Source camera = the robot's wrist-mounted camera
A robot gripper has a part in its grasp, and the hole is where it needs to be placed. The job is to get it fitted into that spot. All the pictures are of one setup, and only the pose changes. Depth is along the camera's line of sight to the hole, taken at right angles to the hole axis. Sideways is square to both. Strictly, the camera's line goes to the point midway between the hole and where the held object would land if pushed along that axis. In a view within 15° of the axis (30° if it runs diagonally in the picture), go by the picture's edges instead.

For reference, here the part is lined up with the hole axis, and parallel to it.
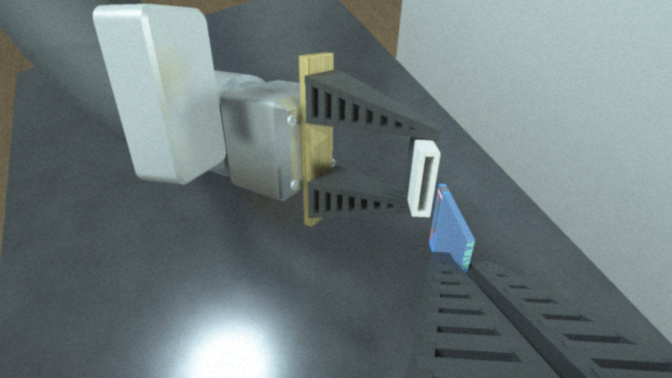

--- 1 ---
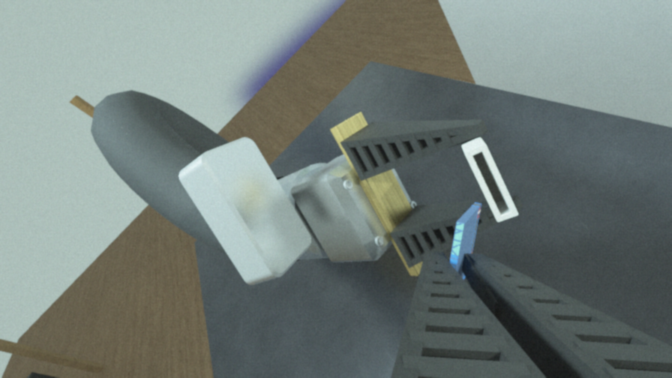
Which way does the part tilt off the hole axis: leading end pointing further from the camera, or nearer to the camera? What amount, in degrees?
further, 15.9°
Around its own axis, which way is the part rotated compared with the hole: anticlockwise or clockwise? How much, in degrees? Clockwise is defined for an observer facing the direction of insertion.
clockwise, 32.2°

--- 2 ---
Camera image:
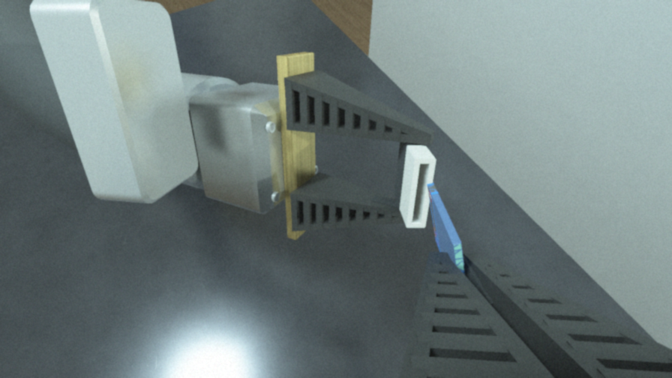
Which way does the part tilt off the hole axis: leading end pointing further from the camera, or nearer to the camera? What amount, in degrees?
nearer, 0.1°
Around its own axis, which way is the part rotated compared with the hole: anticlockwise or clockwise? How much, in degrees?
anticlockwise, 15.9°

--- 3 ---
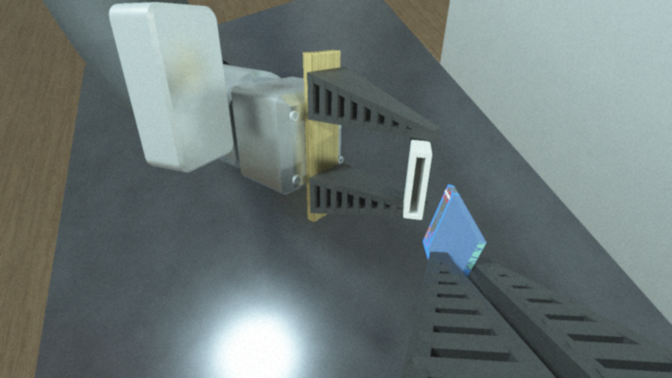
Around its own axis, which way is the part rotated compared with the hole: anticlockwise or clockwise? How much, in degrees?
clockwise, 12.7°

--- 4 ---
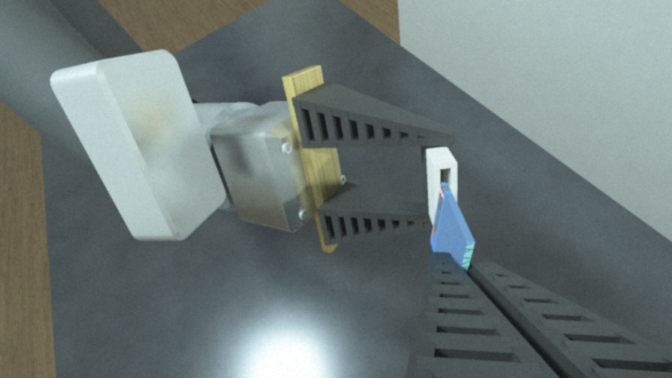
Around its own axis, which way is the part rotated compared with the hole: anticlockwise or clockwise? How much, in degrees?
clockwise, 10.4°

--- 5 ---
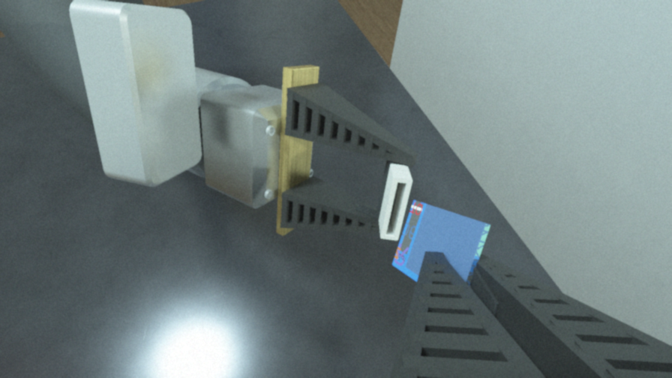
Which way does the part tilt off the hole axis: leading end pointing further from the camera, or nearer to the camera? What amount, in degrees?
further, 10.0°
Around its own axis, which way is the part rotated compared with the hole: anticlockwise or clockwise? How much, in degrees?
clockwise, 15.9°

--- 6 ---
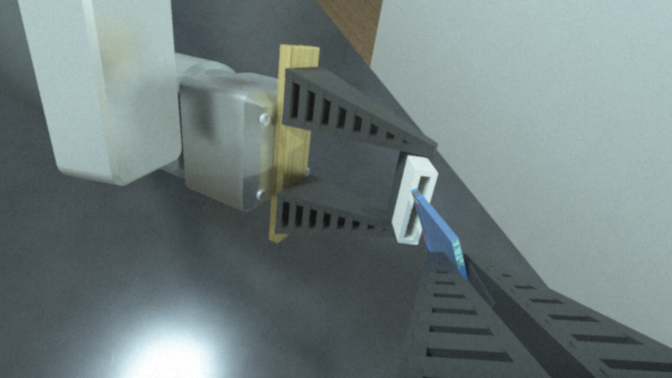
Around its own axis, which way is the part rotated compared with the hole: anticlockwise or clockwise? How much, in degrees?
anticlockwise, 27.2°

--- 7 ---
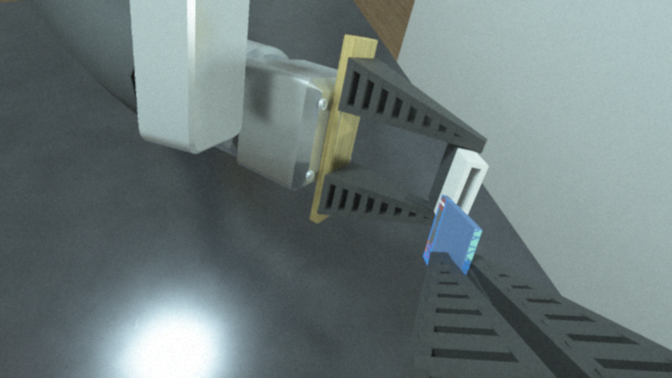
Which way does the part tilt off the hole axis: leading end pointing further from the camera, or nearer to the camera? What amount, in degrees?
further, 9.5°
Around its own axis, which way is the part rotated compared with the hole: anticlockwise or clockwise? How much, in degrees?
clockwise, 0.1°
